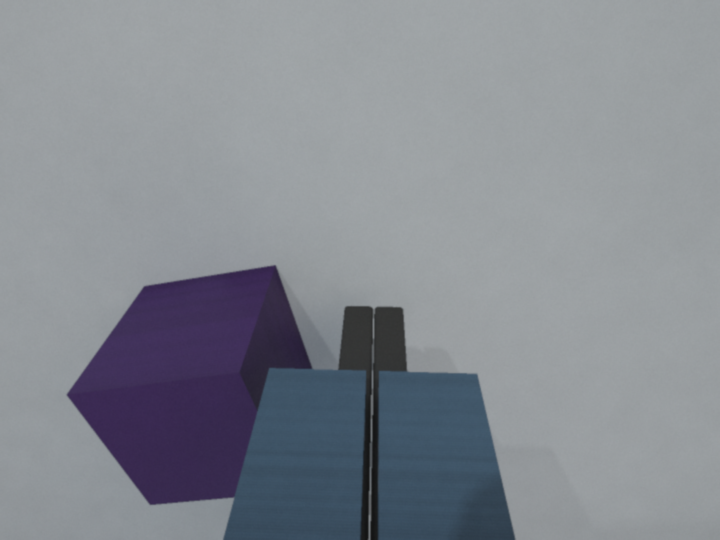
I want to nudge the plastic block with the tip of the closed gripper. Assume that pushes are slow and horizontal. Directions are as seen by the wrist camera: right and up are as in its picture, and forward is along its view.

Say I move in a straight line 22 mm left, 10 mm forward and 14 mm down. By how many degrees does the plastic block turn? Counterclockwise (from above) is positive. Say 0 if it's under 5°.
-12
